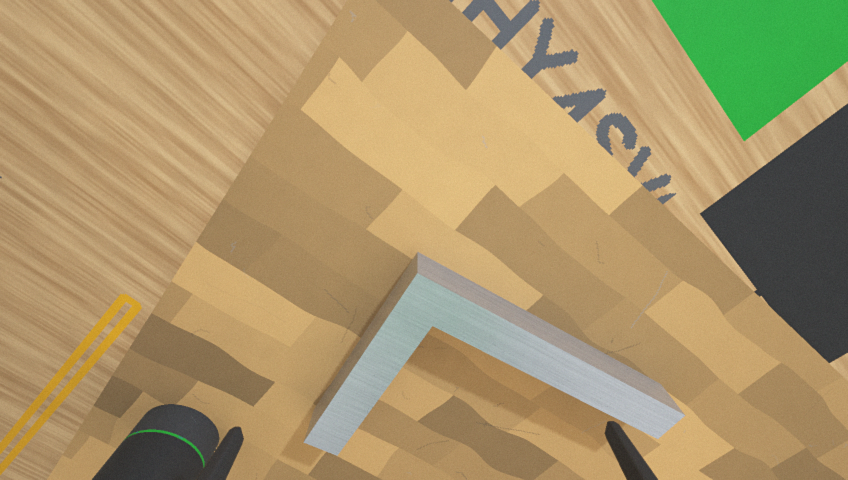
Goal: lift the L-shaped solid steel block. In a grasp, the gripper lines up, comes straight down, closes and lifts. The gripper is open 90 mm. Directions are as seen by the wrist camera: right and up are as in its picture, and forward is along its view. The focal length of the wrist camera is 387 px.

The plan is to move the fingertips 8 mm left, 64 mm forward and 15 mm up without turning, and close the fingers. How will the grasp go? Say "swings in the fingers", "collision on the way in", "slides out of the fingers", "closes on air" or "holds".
collision on the way in

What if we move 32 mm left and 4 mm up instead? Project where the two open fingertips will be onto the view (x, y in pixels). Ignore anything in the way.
[114, 417] and [477, 412]

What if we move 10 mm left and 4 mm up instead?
[203, 416] and [567, 410]

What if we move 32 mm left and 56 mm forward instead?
[226, 362] and [456, 358]

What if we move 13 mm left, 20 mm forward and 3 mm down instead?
[229, 410] and [530, 405]

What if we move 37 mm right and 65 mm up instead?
[392, 171] and [754, 167]

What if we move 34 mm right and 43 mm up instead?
[380, 259] and [743, 255]

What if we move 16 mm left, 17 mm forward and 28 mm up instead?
[214, 306] and [522, 302]
